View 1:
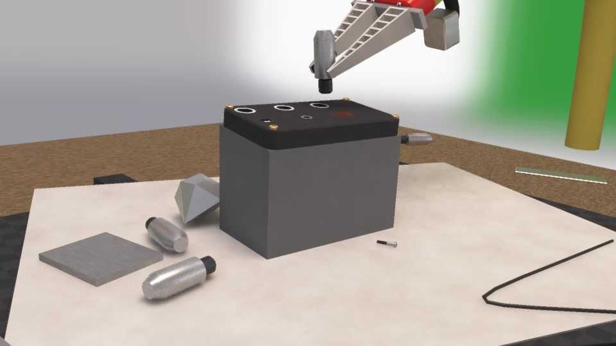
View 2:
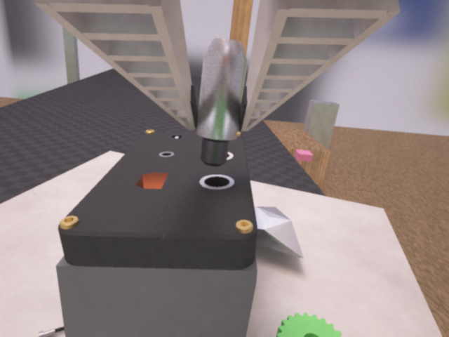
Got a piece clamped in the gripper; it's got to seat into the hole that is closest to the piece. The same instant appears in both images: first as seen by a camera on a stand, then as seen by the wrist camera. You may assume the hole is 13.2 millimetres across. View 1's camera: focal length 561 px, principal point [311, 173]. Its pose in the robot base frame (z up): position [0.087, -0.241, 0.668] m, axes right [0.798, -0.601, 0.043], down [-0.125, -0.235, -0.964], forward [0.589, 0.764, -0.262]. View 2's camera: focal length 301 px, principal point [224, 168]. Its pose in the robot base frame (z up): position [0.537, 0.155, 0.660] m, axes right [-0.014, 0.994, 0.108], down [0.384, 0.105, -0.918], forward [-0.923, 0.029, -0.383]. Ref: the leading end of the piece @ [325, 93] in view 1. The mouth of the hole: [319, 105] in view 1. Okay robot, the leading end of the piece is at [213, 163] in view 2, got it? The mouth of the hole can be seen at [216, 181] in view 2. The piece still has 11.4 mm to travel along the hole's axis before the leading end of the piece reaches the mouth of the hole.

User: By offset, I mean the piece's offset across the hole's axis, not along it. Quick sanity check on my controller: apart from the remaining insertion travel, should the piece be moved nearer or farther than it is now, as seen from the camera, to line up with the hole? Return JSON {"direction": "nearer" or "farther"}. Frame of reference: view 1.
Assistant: {"direction": "nearer"}
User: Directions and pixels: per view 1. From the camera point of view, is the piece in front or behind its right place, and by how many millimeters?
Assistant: Behind, 1.2 mm
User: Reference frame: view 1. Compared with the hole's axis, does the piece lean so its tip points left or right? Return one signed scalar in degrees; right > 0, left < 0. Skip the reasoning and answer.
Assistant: +8
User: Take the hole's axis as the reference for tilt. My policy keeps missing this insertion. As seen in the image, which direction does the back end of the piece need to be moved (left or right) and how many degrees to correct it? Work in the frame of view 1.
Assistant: Right, 8 degrees
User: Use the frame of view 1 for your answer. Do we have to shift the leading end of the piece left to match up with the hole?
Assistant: Yes
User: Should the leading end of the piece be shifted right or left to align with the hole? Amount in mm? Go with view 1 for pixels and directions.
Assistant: 4.3 mm left
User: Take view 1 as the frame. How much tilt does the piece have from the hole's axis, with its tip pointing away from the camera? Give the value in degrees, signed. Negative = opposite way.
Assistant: -2
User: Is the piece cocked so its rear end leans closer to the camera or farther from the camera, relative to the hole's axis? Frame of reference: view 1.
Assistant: Farther
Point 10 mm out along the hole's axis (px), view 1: [320, 94]
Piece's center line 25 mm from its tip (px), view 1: [324, 65]
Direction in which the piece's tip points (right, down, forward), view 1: [0.04, 0.95, 0.30]
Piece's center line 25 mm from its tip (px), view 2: [219, 111]
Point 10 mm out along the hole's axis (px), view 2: [217, 163]
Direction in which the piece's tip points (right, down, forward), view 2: [-0.12, 0.95, 0.30]
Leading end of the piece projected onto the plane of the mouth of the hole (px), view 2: [213, 185]
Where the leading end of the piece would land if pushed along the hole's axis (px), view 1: [324, 105]
